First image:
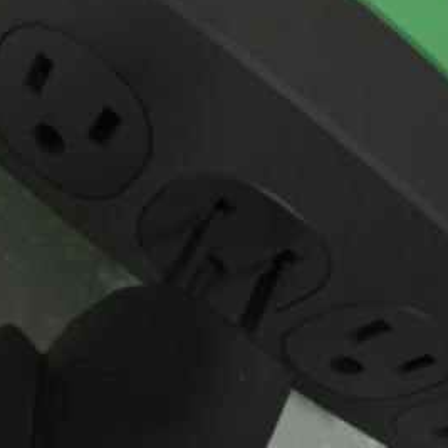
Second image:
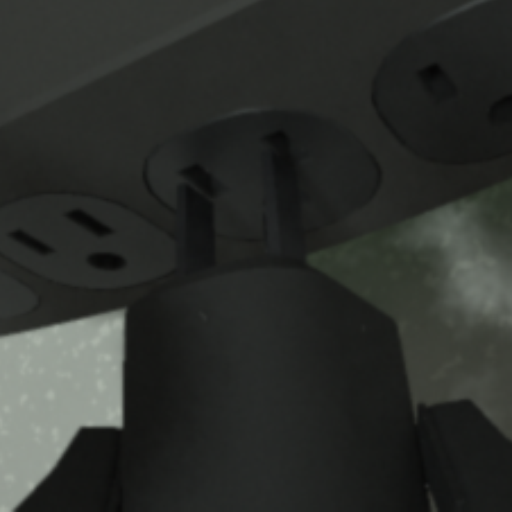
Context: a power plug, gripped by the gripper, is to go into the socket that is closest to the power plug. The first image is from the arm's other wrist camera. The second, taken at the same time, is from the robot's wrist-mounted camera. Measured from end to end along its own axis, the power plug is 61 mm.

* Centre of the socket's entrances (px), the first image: [227, 253]
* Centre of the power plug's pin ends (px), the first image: [224, 258]
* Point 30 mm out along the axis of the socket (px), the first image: [133, 416]
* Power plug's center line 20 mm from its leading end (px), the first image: [165, 365]
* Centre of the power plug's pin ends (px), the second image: [257, 193]
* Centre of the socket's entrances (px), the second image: [265, 183]
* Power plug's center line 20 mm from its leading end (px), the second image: [268, 332]
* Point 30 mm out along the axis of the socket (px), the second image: [283, 395]
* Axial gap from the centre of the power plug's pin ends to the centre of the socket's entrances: 2.2 mm
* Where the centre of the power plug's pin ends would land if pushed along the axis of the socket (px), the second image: [256, 180]
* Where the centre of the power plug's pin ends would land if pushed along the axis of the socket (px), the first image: [229, 248]
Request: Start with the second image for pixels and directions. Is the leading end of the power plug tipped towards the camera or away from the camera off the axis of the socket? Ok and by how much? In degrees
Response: 0°
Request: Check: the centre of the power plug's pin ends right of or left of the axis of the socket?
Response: Left
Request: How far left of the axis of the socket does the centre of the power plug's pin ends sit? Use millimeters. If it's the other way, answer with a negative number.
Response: 1.2
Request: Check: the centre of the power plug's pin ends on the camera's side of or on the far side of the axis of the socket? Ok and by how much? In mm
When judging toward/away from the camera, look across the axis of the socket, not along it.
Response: 0.9 mm to the camera's side
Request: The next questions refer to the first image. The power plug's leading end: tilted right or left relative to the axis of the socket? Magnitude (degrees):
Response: 0°
